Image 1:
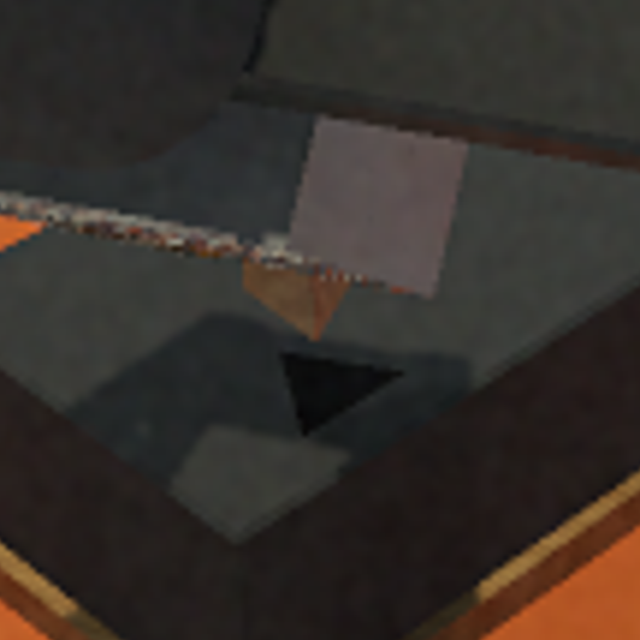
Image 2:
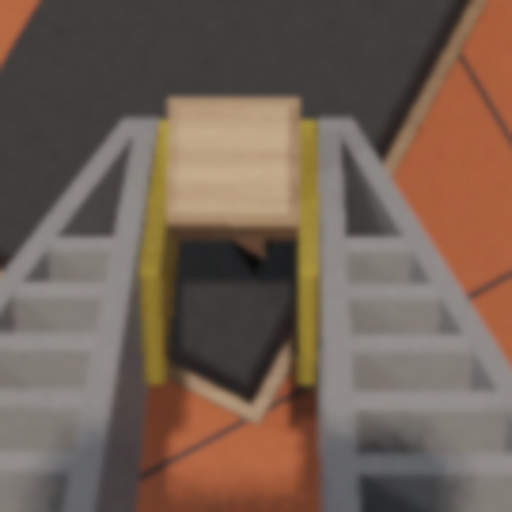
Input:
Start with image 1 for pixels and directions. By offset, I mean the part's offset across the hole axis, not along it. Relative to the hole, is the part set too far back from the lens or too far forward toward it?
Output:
Too far forward toward the lens, 1 mm.
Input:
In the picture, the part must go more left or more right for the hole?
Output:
More right
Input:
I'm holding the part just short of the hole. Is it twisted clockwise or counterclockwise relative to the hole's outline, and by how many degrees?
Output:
Counterclockwise, 27.9 degrees.
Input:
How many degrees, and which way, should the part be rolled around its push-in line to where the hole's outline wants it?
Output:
27.9° clockwise.
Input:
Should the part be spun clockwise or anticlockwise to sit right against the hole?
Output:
clockwise
